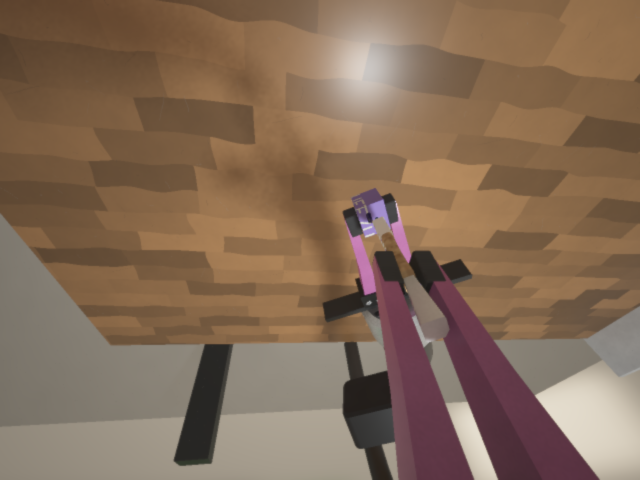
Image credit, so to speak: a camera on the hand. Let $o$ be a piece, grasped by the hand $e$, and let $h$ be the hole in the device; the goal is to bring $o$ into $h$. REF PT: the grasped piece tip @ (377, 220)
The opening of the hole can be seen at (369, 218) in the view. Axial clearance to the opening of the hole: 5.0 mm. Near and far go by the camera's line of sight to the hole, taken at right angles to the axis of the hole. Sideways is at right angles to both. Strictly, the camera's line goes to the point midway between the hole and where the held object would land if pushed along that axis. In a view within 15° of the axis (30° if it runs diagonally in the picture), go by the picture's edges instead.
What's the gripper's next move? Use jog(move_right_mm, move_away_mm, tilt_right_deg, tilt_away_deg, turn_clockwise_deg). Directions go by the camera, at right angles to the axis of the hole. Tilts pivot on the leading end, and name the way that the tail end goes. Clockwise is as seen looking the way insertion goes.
jog(-3.1, -0.2, 0, -1, 5)

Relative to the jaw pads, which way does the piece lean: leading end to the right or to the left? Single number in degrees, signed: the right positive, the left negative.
-3.2

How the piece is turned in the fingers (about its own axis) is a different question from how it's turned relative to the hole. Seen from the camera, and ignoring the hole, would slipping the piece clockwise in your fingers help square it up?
Yes

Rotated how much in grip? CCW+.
+26.3°

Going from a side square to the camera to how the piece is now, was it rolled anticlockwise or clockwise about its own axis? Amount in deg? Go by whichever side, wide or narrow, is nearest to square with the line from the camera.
clockwise, 4.6°
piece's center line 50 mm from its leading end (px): (414, 290)
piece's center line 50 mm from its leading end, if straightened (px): (414, 289)
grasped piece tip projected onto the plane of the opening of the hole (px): (375, 215)
